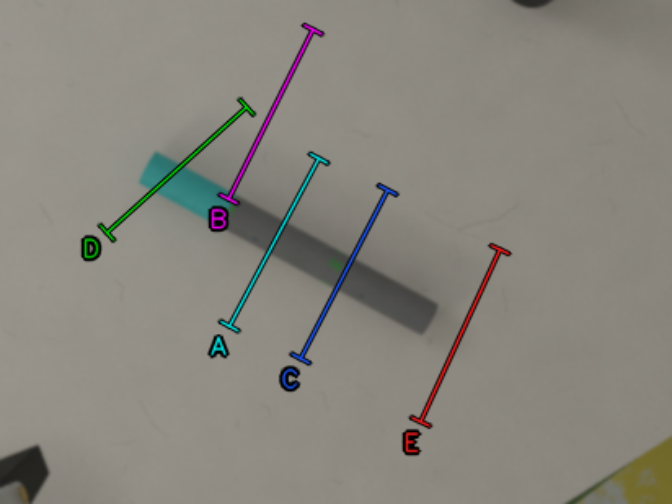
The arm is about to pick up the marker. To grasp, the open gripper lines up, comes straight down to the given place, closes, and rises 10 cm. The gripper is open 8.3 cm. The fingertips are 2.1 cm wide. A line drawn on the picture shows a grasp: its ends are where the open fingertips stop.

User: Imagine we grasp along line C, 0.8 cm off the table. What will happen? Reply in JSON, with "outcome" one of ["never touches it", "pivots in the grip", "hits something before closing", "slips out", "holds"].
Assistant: {"outcome": "holds"}
